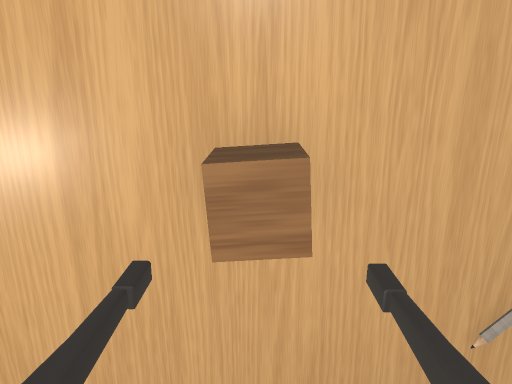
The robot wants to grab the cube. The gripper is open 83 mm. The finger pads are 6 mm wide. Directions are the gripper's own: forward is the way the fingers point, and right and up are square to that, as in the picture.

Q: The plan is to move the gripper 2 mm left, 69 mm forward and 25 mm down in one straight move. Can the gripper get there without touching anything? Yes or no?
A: Yes

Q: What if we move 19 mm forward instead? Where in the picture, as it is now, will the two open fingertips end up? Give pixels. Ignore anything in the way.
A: (164, 249) and (353, 251)

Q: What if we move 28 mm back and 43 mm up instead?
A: (108, 179) and (412, 182)

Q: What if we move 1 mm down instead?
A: (152, 273) and (366, 276)

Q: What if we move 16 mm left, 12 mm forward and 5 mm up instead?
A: (120, 244) and (320, 246)

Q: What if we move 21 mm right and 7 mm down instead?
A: (207, 286) and (419, 288)

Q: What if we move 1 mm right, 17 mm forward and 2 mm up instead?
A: (164, 247) and (356, 249)

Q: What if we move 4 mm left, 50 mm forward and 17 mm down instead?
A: (174, 252) and (328, 254)

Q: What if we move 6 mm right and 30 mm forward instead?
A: (183, 238) and (359, 240)
